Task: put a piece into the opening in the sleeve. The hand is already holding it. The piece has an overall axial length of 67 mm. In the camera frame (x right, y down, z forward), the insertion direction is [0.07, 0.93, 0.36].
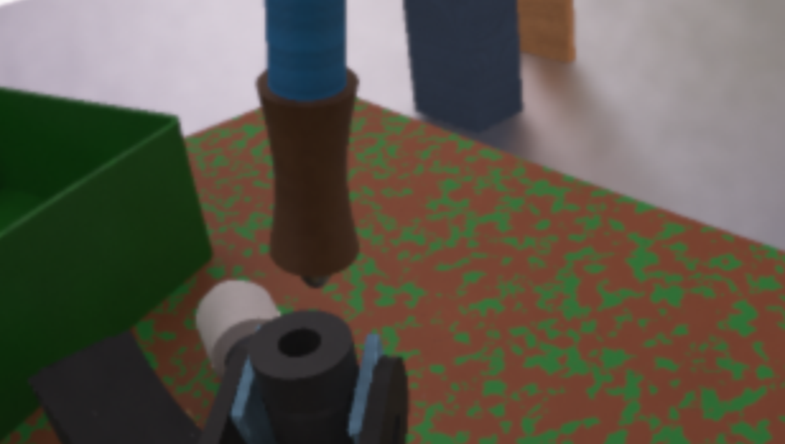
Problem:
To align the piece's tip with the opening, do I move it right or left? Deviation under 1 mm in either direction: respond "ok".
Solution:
left
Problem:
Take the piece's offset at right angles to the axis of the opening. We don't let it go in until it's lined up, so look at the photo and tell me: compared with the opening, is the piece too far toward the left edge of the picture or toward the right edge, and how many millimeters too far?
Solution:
Toward the right edge, 4 mm
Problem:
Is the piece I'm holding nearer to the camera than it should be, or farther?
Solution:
It's nearer than it should be.
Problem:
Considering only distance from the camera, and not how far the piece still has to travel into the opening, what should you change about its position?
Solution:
Move it farther from the camera
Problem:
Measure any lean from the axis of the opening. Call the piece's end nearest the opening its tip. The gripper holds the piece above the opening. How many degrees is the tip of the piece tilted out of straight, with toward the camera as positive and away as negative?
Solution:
-8°
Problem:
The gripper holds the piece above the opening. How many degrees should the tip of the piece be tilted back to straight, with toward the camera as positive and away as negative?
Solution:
+8°
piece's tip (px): (316, 280)
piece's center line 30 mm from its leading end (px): (306, 32)
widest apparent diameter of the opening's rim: 45 px
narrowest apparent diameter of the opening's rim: 28 px
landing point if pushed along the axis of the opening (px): (331, 348)
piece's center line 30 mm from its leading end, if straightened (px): (268, 22)
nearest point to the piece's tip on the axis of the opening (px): (282, 275)
